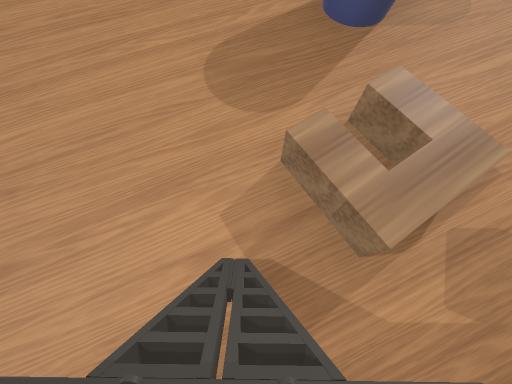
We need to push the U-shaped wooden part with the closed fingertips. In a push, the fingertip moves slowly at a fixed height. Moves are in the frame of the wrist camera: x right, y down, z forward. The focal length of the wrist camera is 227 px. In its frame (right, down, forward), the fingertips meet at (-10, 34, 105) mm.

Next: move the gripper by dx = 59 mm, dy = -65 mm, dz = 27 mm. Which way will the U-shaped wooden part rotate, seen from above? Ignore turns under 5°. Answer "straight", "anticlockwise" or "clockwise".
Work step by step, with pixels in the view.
The push goes from (235, 264) to (340, 137).
In the view, it goes mostly up.
The center of mass is at (386, 162). Projected to the push's height, it's at (382, 165).
The push's line passes left of the center of mass.
Pushing up, left of the center of mass, turns it clockwise.
Answer: clockwise
